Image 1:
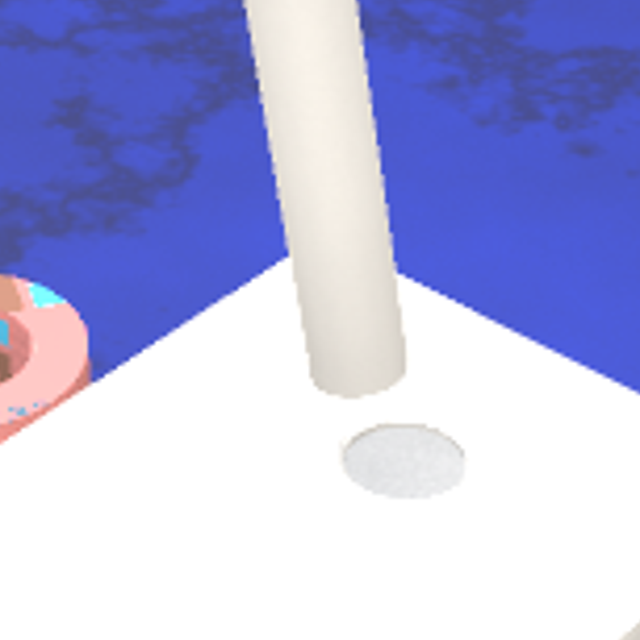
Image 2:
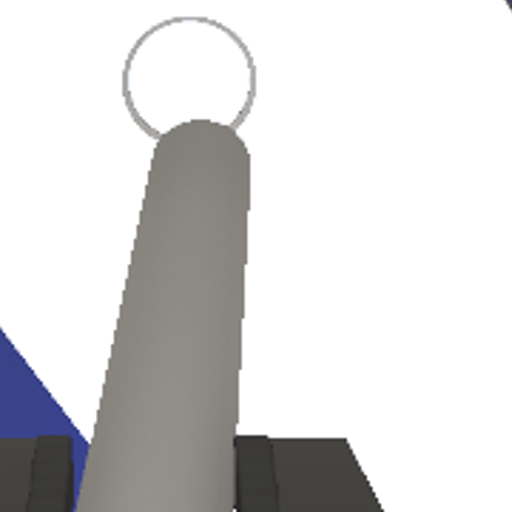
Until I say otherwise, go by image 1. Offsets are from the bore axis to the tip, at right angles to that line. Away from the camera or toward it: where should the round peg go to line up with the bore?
Away from it
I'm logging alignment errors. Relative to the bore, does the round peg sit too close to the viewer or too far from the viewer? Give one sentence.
It sits too close to the viewer.
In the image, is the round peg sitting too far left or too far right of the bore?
Left
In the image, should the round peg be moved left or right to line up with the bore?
Right
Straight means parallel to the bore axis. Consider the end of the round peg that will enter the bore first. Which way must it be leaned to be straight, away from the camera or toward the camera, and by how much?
Away from the camera, 2°
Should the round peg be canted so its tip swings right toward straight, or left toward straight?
Left
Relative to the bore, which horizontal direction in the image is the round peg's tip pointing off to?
Right
